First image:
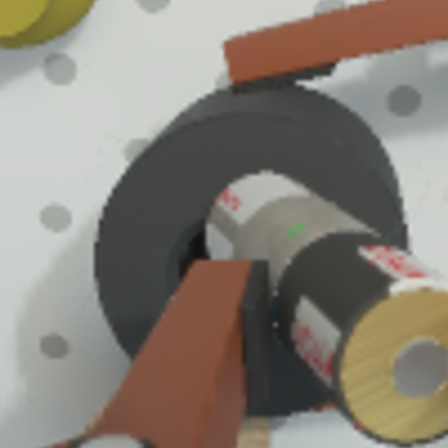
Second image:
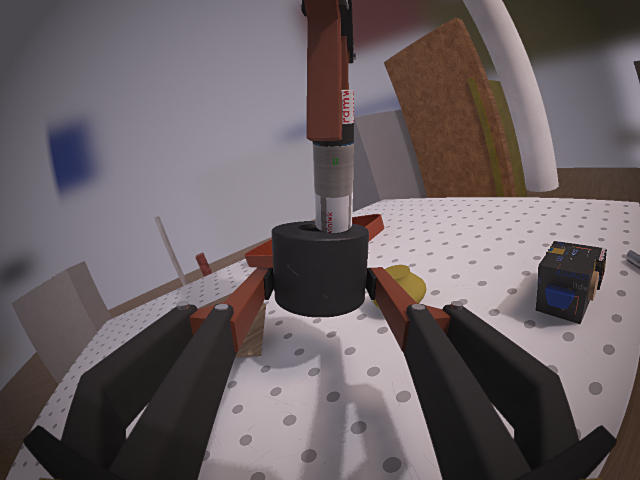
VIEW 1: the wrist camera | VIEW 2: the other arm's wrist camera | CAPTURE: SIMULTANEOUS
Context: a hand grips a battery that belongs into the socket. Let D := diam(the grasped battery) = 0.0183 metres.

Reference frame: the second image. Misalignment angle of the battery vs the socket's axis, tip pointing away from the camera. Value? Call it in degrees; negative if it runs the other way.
18

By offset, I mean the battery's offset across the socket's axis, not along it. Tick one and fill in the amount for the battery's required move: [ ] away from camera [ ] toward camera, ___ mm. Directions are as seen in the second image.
Away from camera, 7 mm

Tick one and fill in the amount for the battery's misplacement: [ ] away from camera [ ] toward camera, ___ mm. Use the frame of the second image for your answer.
Toward camera, 7 mm

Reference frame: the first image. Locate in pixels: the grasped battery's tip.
(264, 231)

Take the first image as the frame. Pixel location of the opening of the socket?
(235, 280)

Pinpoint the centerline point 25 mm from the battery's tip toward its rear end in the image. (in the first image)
(309, 271)

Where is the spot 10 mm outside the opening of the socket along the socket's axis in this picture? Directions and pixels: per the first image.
(228, 300)

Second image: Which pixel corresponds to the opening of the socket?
(318, 227)

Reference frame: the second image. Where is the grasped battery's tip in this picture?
(333, 224)

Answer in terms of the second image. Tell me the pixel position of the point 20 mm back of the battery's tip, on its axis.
(333, 187)

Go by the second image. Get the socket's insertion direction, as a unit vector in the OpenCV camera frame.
[-0.01, 0.97, 0.23]

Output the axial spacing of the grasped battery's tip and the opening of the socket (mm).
3

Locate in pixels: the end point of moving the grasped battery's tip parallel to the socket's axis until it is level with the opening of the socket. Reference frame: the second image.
(333, 229)

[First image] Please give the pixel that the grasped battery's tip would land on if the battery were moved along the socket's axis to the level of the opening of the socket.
(265, 227)
